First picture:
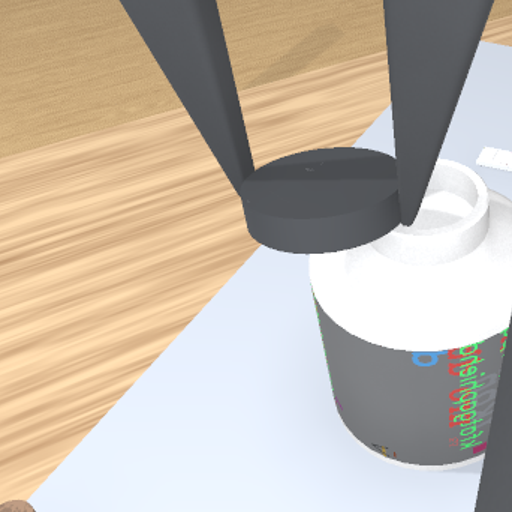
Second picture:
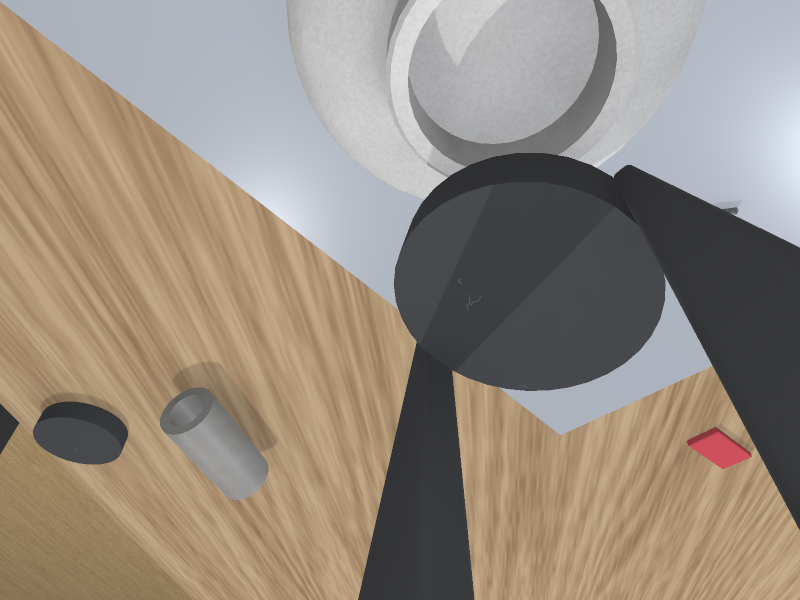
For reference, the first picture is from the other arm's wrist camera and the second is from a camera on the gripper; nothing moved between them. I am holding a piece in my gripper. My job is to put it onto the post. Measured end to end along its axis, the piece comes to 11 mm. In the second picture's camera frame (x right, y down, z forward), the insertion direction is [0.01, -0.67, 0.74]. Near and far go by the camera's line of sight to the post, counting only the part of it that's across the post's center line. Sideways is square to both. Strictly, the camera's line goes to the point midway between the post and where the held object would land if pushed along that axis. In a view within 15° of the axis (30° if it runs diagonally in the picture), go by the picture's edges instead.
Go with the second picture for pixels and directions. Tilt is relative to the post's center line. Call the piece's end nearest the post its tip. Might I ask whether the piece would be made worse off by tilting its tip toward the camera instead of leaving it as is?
No
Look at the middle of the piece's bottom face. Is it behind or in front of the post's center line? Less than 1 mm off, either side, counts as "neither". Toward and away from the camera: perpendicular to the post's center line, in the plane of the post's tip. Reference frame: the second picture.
behind
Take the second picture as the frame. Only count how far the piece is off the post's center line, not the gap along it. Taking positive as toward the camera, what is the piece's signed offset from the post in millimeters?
-34.5 mm
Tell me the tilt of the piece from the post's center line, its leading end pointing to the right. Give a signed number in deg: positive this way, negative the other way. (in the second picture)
10
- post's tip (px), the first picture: [425, 194]
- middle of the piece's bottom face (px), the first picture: [328, 212]
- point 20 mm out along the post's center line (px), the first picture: [423, 145]
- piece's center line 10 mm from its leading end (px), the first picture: [324, 183]
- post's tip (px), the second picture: [510, 80]
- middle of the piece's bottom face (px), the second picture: [524, 266]
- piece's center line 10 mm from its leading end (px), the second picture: [522, 296]
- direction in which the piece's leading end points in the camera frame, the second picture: [0.21, -0.62, 0.75]
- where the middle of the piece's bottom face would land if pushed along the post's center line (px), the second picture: [518, 241]
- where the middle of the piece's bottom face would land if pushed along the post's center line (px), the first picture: [332, 233]
